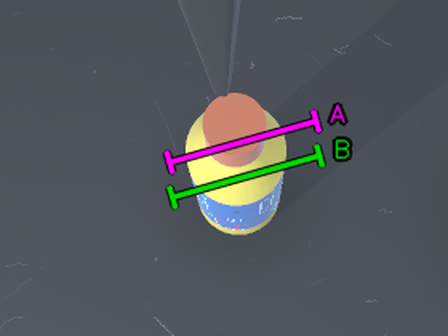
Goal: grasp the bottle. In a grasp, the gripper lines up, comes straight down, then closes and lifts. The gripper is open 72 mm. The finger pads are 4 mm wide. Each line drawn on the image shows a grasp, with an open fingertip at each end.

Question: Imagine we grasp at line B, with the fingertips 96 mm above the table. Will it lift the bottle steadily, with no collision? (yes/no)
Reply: no
